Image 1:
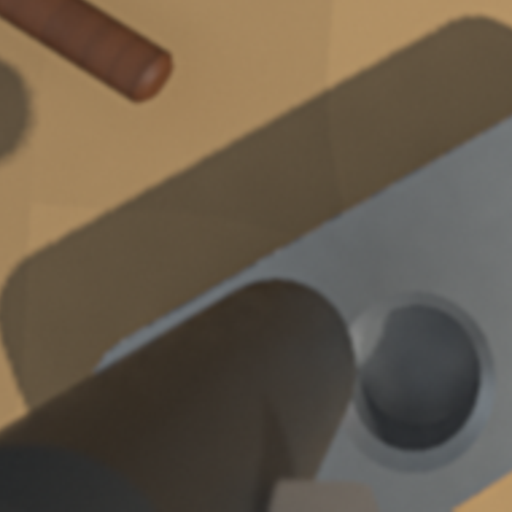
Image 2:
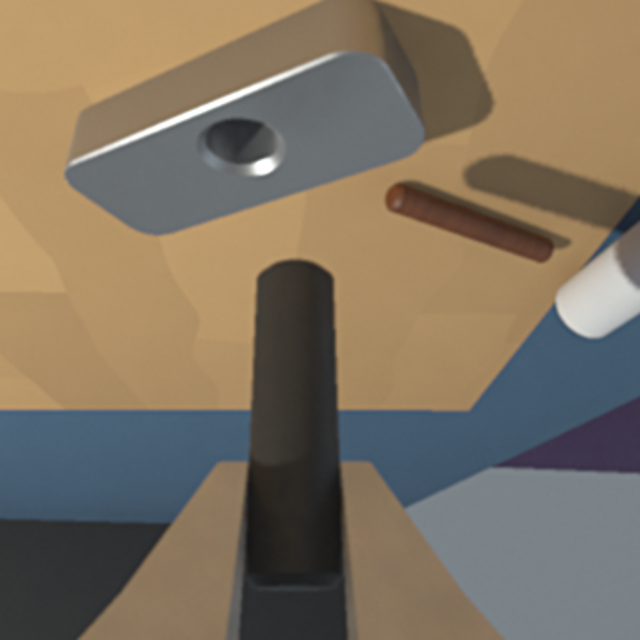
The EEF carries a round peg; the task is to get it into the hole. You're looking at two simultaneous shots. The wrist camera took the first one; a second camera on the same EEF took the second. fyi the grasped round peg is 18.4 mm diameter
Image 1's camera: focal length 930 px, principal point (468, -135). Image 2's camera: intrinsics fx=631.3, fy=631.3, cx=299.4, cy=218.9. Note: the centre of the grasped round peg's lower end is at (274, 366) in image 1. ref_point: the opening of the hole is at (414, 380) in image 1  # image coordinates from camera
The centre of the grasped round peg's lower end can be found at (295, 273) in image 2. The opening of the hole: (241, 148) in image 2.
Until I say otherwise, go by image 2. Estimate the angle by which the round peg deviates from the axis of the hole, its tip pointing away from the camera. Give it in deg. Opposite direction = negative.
0

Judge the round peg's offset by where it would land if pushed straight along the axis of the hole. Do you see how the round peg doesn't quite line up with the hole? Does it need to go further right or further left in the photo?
It needs to go further left.

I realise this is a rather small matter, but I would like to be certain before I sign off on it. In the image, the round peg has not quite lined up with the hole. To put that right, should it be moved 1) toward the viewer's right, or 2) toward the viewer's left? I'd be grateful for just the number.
2

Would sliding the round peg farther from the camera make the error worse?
Yes

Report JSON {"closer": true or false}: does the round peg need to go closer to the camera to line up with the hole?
{"closer": true}
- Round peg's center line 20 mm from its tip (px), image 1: (229, 417)
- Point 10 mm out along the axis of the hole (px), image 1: (410, 398)
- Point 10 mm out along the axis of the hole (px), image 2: (239, 180)
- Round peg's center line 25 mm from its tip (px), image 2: (294, 376)
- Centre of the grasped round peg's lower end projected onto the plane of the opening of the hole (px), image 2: (295, 167)
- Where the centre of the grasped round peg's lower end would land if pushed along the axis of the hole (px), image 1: (318, 317)

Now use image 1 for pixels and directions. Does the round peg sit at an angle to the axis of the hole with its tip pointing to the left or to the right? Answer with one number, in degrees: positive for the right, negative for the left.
0

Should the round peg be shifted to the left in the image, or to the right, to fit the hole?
It should be shifted to the right.
